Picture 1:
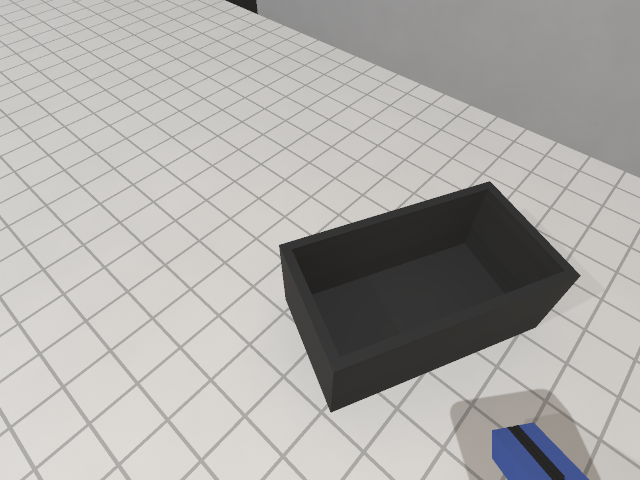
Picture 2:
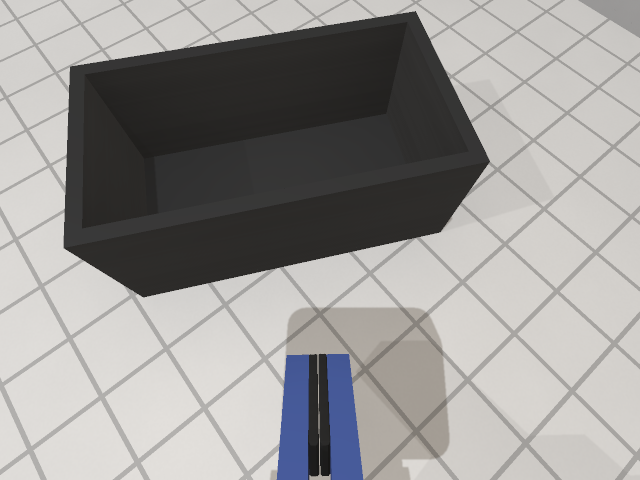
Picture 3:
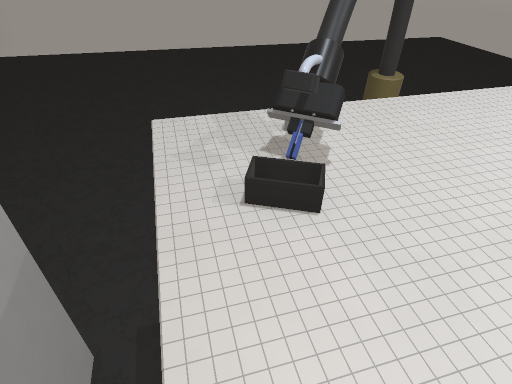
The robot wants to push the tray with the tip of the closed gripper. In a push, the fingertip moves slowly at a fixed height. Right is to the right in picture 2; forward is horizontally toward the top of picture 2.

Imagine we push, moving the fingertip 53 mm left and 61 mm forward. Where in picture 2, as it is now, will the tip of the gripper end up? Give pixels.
[145, 159]

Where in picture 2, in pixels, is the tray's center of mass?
[276, 166]

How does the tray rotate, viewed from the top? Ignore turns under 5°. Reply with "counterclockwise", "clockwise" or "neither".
clockwise
